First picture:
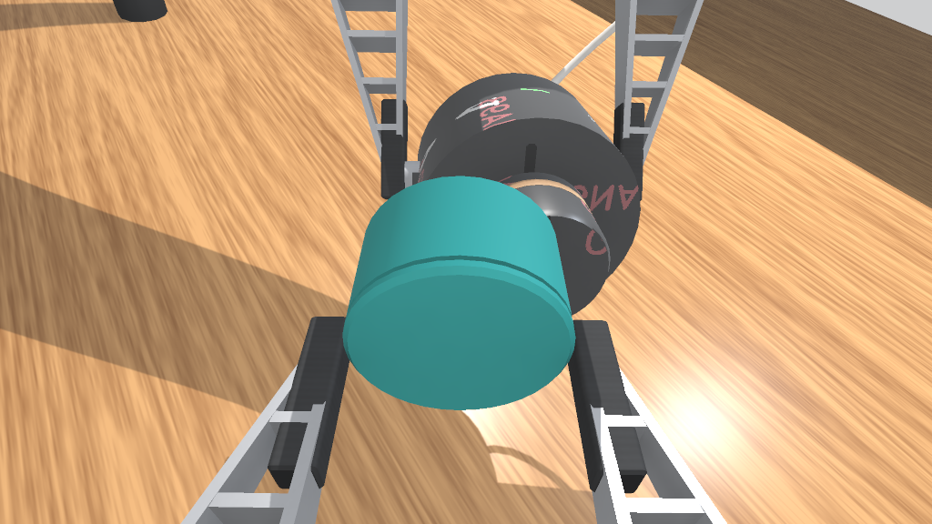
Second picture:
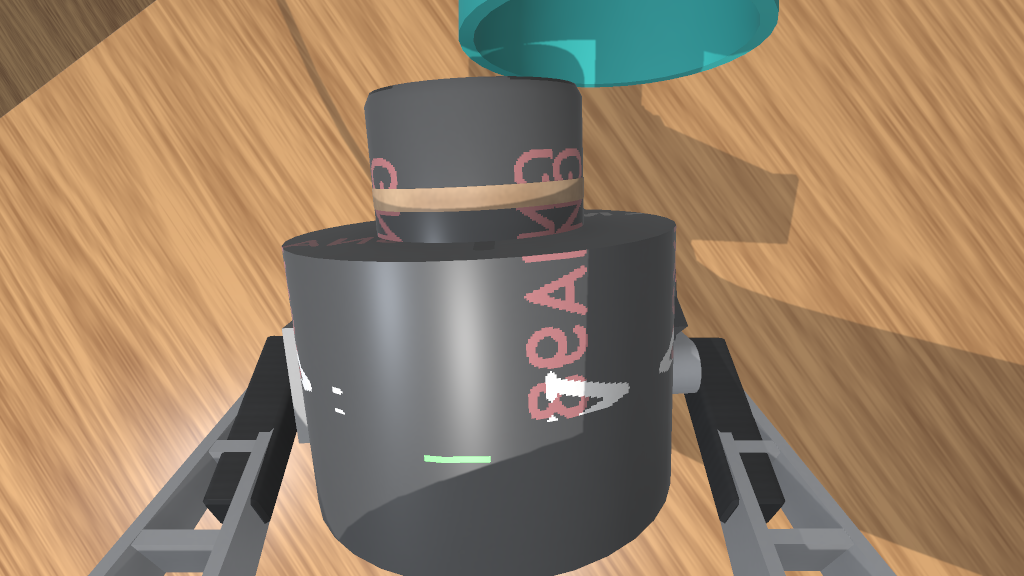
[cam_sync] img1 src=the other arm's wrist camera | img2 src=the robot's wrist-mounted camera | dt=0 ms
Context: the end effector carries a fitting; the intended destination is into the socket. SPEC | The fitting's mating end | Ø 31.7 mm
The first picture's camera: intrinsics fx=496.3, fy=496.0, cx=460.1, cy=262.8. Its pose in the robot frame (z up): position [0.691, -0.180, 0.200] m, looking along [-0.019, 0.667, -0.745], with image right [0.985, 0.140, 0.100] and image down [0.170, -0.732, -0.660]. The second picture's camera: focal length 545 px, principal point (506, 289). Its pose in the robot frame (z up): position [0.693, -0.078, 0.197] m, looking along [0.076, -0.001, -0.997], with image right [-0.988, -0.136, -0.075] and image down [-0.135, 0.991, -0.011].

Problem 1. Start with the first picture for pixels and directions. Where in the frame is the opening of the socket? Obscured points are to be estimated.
(460, 257)

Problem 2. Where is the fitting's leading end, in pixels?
(541, 274)

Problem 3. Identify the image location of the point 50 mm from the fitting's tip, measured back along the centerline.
(511, 179)

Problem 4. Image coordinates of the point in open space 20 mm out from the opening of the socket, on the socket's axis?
(460, 199)

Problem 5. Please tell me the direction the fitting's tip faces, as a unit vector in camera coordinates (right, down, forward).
[0.05, 0.57, -0.82]

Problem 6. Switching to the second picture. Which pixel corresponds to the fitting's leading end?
(473, 92)

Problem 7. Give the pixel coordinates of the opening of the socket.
(610, 42)

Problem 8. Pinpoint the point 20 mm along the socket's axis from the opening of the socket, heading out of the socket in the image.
(606, 196)

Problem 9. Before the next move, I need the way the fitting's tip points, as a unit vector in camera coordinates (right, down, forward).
[-0.05, -0.97, -0.23]

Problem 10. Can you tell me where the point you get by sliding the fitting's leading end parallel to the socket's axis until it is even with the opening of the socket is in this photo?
(473, 63)

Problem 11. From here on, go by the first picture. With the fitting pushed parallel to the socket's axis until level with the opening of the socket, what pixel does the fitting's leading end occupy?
(543, 287)

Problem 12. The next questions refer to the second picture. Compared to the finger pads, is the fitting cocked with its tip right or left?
Left

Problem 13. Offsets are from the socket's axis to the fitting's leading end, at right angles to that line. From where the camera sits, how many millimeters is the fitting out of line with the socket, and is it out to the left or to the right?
18.9 mm, to the left

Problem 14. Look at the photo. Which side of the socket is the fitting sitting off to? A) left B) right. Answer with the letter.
A

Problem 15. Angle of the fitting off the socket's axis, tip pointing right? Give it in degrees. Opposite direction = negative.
-3

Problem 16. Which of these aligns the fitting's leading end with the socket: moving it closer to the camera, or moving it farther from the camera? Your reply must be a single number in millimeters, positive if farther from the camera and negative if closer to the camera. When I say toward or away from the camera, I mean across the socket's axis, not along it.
-7.5

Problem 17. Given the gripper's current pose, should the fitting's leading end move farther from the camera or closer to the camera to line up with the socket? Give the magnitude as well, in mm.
Closer, 7.5 mm

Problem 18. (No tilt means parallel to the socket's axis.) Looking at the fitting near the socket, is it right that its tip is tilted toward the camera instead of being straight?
Yes
